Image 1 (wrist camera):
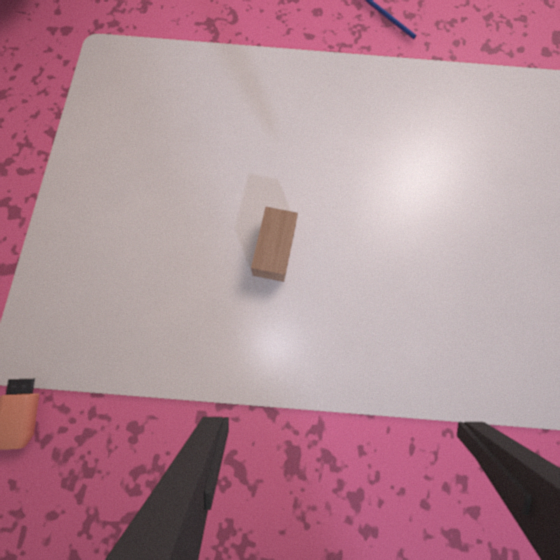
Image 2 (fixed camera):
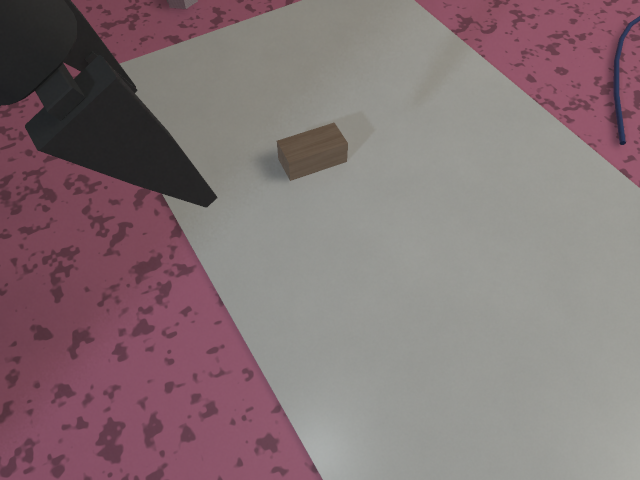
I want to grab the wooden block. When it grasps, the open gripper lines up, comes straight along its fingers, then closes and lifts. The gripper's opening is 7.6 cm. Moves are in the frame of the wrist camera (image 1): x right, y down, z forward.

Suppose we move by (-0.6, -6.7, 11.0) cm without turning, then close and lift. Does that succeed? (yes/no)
yes
